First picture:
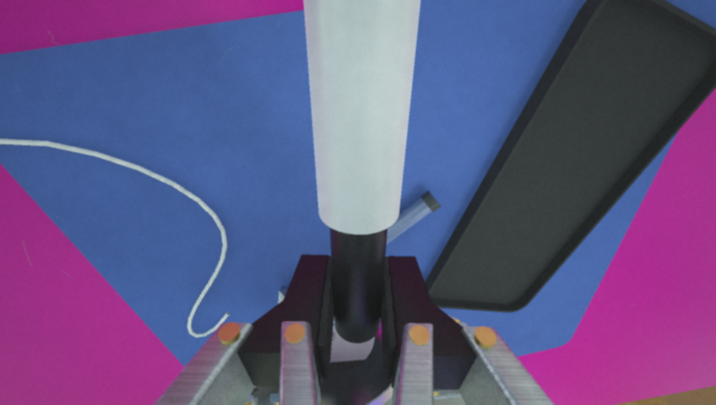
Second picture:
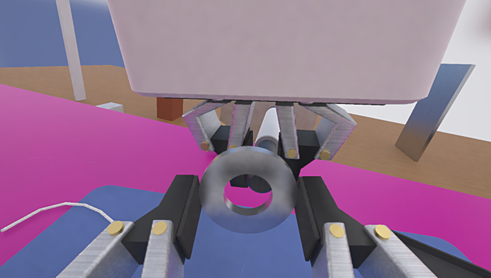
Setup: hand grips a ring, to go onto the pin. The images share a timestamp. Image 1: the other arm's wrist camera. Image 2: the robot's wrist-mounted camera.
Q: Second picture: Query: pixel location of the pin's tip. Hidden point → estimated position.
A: (260, 183)
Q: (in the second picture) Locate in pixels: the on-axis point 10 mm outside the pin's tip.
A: (258, 195)
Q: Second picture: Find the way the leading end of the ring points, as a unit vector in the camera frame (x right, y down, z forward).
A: [0.02, -0.34, 0.94]
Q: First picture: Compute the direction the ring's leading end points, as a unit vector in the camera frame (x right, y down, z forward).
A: [-0.16, -0.86, -0.49]
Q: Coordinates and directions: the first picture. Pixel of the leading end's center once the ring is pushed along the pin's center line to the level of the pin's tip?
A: (341, 326)
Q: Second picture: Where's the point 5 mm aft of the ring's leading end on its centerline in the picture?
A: (248, 195)
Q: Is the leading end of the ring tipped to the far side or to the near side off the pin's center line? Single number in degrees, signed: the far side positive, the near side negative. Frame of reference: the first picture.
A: 1
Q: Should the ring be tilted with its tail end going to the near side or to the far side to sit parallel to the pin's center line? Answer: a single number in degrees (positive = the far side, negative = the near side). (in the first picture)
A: 1
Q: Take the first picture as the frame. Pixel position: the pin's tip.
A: (357, 325)
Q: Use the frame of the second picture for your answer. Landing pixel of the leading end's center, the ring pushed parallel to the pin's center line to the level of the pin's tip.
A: (250, 181)
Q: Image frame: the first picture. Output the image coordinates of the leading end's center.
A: (341, 338)
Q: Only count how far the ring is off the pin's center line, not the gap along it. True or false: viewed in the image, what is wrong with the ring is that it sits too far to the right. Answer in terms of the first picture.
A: False
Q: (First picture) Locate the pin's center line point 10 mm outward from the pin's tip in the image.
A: (357, 343)
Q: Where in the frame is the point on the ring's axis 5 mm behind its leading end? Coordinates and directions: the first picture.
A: (344, 347)
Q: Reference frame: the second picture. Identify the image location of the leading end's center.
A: (248, 189)
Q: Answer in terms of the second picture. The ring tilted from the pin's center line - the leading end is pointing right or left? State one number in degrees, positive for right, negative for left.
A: -9
